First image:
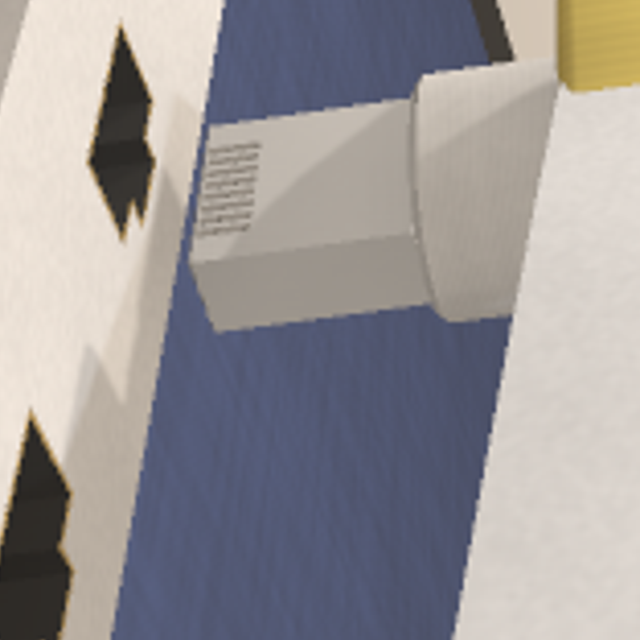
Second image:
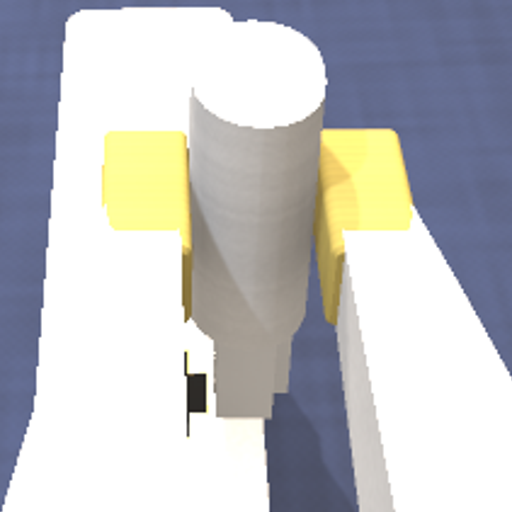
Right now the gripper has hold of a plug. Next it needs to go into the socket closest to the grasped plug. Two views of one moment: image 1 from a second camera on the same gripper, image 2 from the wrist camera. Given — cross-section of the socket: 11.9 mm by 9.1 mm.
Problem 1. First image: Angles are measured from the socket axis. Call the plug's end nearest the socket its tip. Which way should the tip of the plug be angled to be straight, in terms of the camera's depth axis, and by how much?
Away from the camera, 2°
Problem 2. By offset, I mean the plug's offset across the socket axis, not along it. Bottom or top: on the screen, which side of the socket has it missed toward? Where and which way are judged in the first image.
bottom
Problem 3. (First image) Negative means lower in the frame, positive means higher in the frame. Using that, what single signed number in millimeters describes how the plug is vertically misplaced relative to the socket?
-6.9 mm
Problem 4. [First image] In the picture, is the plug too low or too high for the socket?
It's too low in the picture.
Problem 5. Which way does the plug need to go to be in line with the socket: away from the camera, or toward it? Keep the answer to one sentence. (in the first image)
It needs to go toward the camera.
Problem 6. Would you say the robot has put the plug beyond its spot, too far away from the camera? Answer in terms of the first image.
Yes
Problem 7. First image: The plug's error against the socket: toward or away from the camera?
Away
